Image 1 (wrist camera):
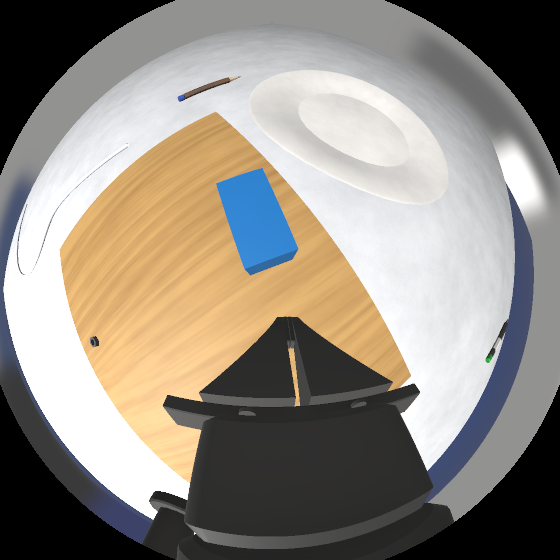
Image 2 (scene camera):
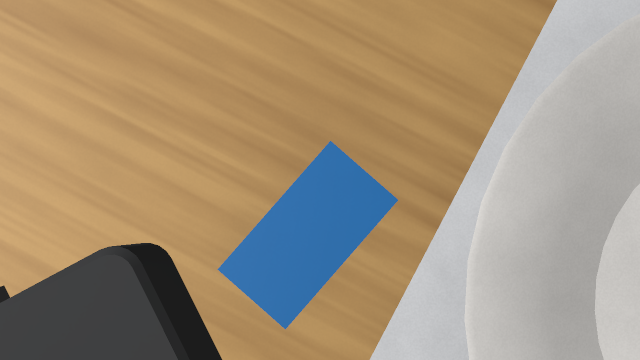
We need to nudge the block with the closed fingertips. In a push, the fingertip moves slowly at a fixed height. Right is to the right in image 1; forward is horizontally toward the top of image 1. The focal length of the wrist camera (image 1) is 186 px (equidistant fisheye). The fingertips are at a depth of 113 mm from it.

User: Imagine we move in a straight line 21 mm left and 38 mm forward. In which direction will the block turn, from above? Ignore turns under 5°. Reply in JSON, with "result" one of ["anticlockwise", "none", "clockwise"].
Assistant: {"result": "clockwise"}
